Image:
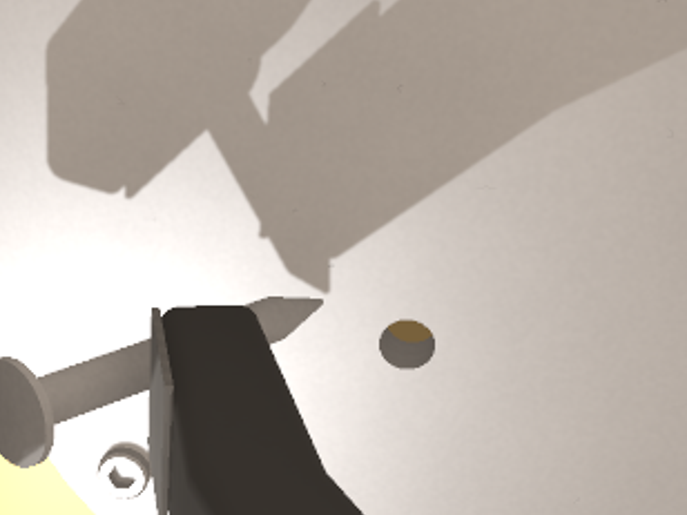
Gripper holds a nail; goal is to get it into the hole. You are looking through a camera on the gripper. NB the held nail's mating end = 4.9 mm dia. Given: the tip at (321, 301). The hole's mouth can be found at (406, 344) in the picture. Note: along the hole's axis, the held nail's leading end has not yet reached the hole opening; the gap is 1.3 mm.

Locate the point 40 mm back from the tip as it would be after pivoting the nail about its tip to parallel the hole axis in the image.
(261, 480)
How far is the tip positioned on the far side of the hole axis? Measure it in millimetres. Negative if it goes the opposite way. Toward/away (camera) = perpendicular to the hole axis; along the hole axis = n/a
-3
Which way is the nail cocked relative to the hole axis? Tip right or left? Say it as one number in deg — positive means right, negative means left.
35
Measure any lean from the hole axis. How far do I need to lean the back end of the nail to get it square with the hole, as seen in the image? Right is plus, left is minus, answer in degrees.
35°
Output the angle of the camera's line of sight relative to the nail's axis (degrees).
45°
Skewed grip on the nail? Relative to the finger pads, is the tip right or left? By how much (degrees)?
Right, 52°
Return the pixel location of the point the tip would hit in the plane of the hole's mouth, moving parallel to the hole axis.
(322, 297)
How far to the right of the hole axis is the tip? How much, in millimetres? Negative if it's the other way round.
-10
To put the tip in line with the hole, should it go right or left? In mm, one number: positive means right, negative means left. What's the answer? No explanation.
10
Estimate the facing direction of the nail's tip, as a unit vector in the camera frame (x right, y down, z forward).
[0.78, -0.30, 0.54]
